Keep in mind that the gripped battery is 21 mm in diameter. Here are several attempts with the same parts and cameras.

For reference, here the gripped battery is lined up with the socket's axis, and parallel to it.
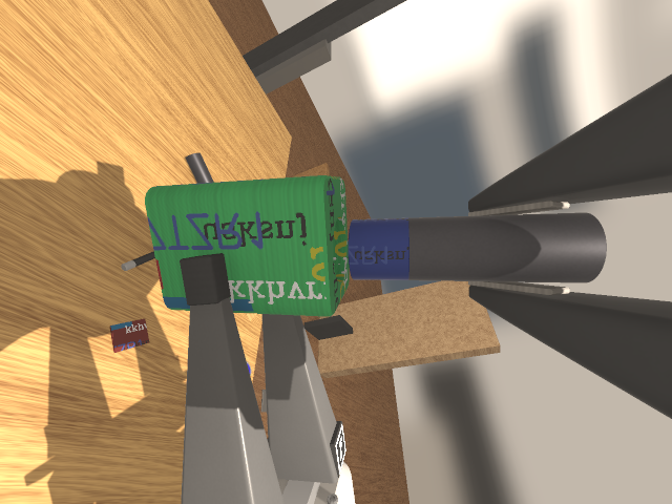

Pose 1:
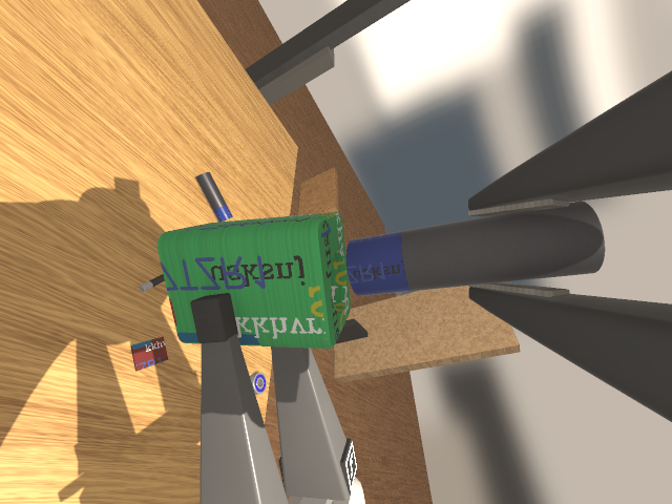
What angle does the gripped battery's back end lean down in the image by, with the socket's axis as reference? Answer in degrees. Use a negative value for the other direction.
-5
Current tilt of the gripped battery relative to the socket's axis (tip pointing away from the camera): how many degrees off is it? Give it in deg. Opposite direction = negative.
6
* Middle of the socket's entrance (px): (339, 281)
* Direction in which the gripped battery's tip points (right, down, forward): [-0.93, 0.15, 0.34]

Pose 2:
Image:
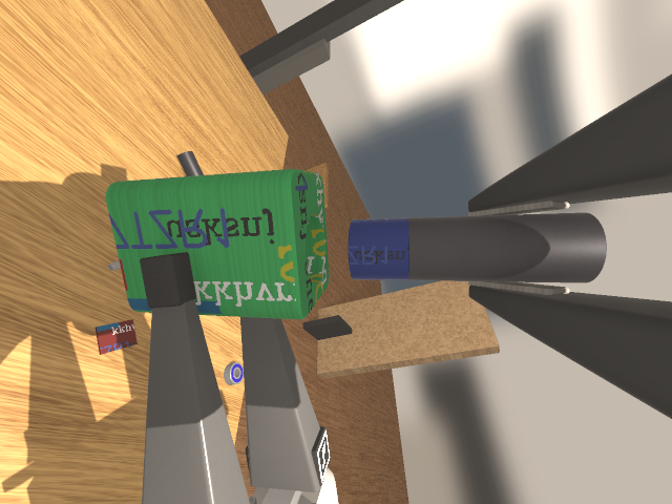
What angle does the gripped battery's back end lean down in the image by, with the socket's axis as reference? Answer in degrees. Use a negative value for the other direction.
0
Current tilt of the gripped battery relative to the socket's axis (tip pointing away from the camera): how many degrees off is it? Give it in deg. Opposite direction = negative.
0
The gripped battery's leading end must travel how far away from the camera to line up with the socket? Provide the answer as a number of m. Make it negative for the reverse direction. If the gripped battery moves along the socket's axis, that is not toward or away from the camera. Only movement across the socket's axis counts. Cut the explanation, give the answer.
-0.0070
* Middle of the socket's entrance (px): (316, 248)
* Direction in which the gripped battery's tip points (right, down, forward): [-0.98, 0.01, 0.22]

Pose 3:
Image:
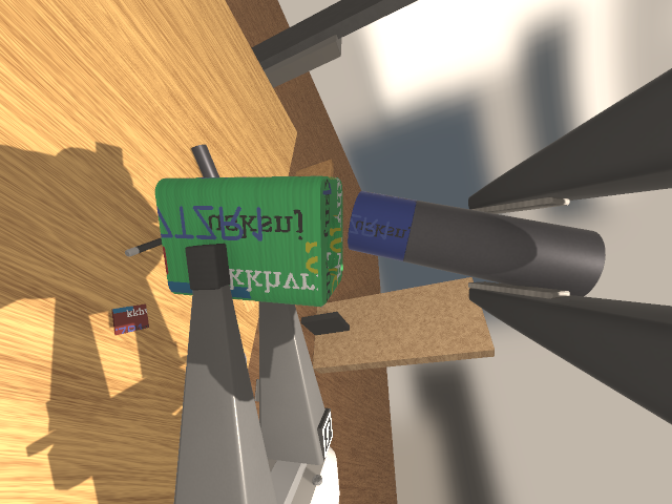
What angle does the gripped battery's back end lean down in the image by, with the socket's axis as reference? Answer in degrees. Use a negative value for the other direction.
10
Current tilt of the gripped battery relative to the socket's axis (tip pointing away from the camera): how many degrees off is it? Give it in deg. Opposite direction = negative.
1
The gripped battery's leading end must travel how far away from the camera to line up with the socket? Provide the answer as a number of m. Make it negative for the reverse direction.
0.0058
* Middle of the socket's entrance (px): (334, 245)
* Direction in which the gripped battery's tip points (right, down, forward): [-0.95, -0.21, 0.22]

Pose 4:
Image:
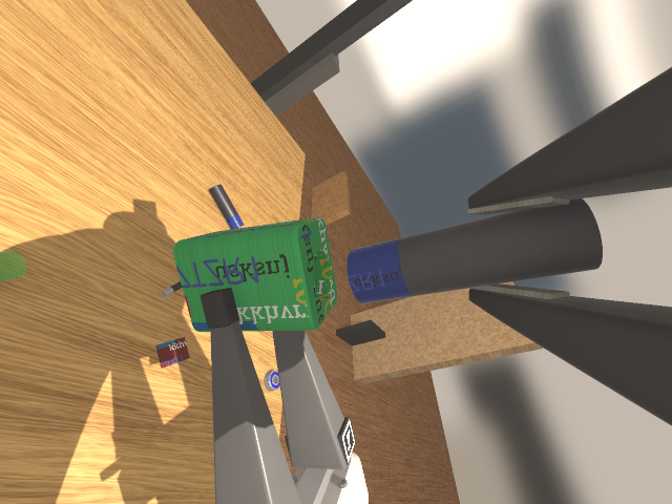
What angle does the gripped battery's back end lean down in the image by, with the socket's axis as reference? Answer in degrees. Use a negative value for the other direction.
-6
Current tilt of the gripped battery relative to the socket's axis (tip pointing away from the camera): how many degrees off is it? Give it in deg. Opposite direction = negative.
8
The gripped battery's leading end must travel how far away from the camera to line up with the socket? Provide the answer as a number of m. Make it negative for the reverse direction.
0.0132
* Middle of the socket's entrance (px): (323, 275)
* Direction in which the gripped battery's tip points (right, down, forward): [-0.88, 0.21, 0.42]

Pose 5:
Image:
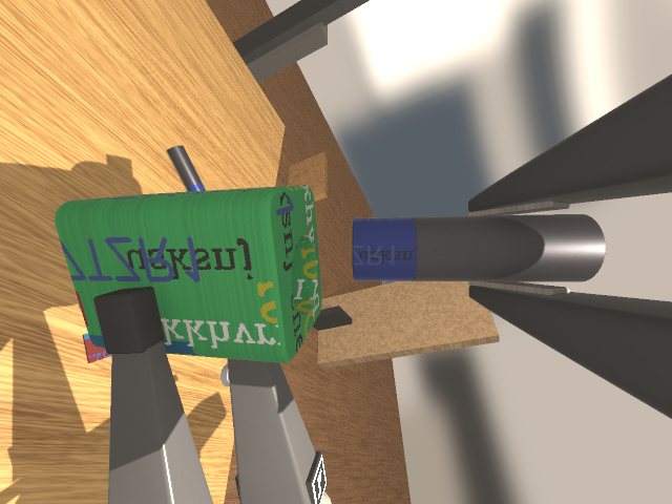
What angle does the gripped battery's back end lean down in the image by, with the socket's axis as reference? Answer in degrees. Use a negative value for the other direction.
0
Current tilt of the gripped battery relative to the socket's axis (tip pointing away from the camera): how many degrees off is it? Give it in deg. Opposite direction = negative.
-7
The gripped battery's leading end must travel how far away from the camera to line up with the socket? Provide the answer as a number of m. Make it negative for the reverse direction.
-0.0149
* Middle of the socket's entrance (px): (305, 274)
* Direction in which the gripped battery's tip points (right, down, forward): [-1.00, 0.01, 0.10]

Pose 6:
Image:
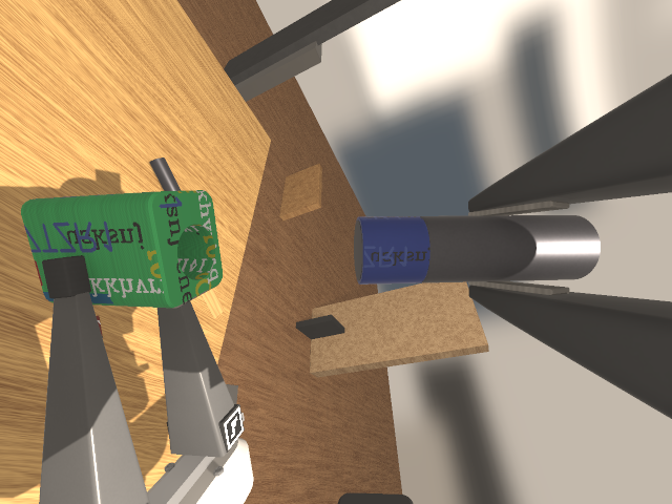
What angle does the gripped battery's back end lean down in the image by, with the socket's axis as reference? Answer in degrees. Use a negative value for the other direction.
0
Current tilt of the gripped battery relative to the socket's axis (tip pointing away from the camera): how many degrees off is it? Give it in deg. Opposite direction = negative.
-16
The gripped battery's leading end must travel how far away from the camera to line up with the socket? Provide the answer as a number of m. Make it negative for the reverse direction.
0.0168
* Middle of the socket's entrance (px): (198, 252)
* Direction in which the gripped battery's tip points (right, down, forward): [-1.00, 0.01, -0.06]

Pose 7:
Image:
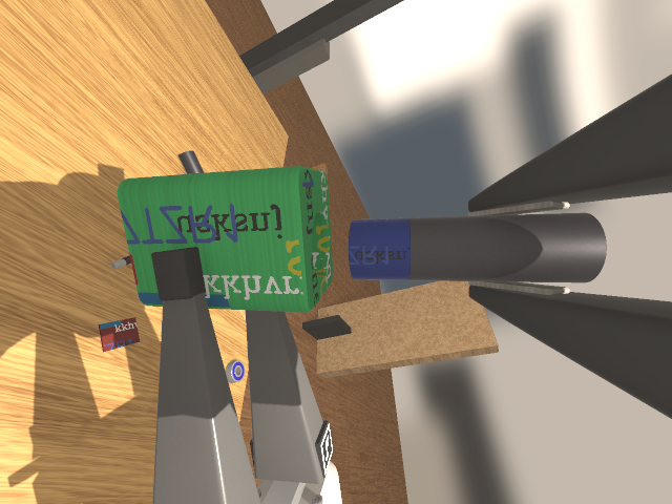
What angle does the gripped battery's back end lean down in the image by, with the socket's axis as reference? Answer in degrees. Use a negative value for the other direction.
0
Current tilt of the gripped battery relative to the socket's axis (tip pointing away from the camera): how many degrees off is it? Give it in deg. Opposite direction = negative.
-1
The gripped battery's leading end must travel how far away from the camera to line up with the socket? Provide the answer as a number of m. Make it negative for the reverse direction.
-0.0033
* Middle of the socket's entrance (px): (321, 244)
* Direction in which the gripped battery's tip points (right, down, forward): [-0.98, 0.01, 0.20]
